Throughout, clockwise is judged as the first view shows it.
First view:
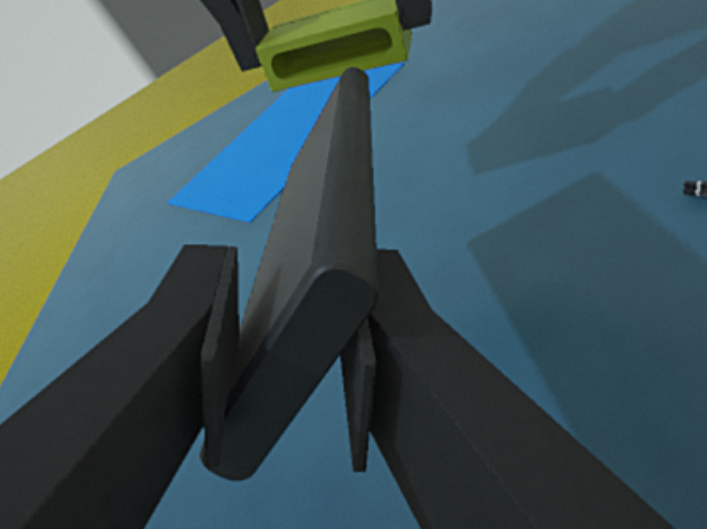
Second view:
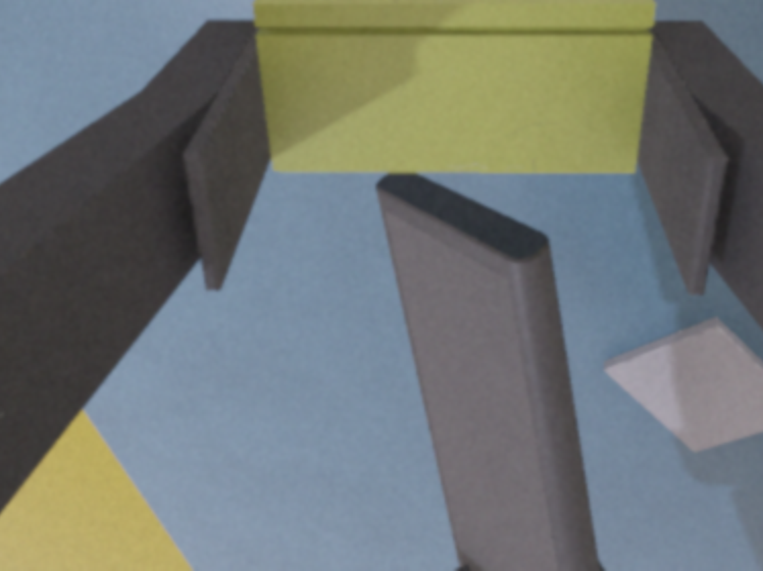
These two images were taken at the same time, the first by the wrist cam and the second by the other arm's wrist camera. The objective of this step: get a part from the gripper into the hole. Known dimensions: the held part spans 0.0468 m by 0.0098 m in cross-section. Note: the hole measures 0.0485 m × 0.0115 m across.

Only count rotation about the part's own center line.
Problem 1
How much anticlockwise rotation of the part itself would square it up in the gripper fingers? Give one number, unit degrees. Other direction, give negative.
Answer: 26
